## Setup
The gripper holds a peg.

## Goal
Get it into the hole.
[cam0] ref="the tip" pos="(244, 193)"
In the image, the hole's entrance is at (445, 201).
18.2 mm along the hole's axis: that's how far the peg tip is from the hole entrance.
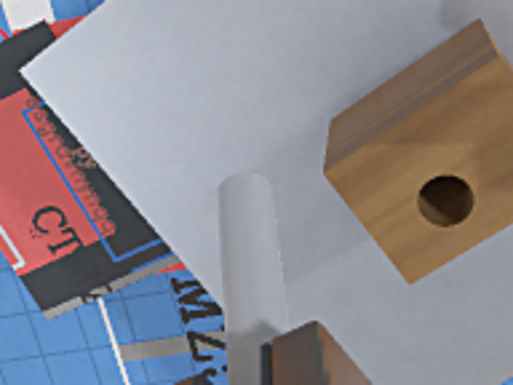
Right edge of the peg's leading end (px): (272, 191)
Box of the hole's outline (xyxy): [417, 175, 474, 226]
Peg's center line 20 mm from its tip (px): (252, 277)
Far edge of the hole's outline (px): (443, 226)
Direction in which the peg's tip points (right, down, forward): [-0.10, -0.69, 0.72]
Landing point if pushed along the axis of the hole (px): (256, 158)
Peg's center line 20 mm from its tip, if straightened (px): (228, 240)

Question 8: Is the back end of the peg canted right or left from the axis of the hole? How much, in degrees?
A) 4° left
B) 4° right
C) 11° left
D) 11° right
D

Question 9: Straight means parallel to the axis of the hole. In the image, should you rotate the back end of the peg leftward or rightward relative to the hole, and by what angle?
Leftward, 11°

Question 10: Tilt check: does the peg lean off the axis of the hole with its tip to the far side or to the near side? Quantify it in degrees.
21° to the near side

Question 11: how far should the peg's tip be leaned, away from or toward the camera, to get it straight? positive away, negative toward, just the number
+21°

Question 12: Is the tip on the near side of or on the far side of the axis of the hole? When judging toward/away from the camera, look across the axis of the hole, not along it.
Near side

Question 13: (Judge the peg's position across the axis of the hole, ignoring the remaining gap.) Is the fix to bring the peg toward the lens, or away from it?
Away from the lens, 6.7 mm.

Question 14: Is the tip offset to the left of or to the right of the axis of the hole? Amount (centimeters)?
3.79 cm left

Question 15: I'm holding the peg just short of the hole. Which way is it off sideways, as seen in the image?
Left.
